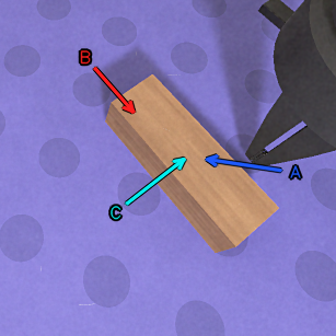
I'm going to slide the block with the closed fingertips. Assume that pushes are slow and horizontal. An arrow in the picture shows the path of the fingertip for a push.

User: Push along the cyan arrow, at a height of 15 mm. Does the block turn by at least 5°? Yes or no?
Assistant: No
